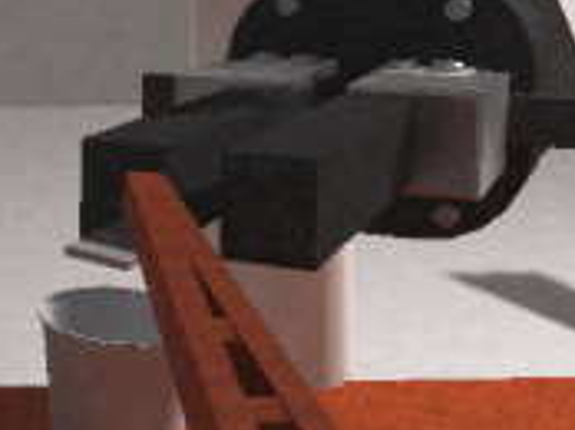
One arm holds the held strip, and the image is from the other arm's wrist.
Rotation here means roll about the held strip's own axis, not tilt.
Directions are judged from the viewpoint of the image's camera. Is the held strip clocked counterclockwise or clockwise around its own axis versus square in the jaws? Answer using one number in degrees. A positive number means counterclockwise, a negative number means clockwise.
-6

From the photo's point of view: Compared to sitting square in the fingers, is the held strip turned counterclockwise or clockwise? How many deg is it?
clockwise, 6°
